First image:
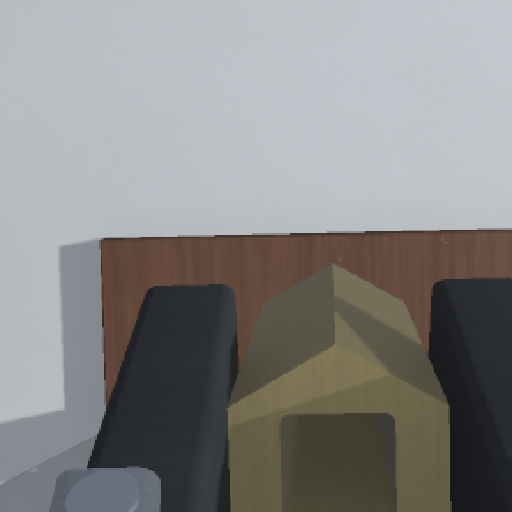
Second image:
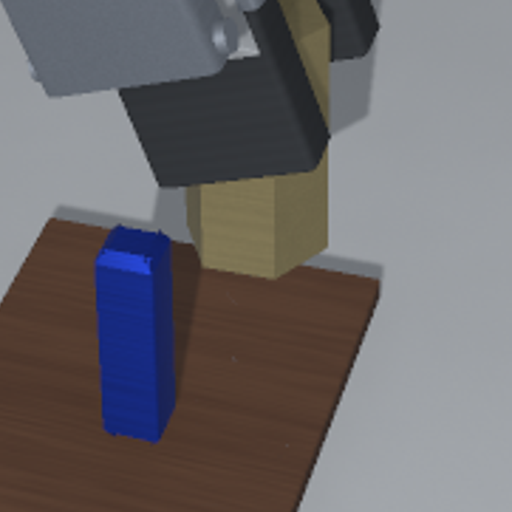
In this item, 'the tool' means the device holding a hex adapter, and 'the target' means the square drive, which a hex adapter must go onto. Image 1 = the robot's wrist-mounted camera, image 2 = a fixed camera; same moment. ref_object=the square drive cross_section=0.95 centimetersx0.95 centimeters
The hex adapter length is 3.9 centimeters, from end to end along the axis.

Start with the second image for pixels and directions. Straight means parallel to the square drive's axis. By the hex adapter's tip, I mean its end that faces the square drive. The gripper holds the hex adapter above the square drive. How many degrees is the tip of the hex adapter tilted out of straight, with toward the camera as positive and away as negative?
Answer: +2°

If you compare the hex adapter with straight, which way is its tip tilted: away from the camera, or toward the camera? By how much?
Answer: Toward the camera, 2 degrees

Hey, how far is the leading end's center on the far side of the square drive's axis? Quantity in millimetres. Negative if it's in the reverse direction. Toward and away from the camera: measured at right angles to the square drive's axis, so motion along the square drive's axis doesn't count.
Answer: -0.3

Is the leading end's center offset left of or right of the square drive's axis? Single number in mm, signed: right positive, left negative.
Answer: +18.7

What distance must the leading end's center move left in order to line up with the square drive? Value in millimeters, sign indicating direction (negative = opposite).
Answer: +18.7
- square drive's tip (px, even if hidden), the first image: (376, 469)
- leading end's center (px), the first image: (334, 342)
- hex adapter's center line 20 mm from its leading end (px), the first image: (335, 393)
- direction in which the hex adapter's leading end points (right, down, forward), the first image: [0.03, -0.07, 1.00]
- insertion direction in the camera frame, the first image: [0.00, -0.04, 1.00]
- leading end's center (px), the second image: (256, 237)
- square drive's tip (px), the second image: (132, 241)
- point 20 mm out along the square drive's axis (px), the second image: (127, 135)
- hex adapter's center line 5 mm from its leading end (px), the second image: (256, 210)
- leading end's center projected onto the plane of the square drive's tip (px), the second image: (256, 240)
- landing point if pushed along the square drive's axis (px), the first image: (333, 341)

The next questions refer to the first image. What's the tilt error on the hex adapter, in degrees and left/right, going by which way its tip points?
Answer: 2° right

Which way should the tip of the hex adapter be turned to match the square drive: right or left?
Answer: Left
